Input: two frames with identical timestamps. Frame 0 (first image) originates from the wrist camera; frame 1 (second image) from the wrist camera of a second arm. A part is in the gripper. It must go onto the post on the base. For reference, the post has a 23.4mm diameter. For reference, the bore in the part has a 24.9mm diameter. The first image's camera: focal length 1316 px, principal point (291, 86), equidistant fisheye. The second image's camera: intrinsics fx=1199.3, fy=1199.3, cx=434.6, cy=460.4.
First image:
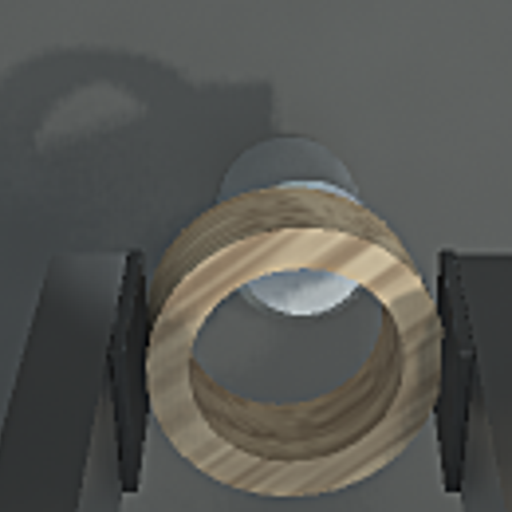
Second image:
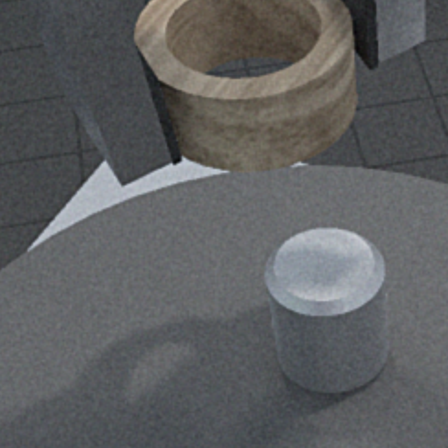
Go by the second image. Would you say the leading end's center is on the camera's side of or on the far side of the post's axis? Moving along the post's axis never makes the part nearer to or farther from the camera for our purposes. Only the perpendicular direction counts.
far side
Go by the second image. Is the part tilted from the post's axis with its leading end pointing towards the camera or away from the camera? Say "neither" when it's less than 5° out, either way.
neither
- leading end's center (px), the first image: (284, 316)
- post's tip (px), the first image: (304, 257)
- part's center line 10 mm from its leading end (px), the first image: (293, 351)
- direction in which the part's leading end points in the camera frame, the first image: [-0.11, -0.24, 0.96]
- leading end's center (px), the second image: (254, 103)
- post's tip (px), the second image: (324, 263)
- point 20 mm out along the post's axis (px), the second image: (315, 184)
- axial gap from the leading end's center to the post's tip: 36 mm
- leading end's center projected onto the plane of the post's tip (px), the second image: (277, 256)
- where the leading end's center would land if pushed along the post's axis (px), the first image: (259, 218)
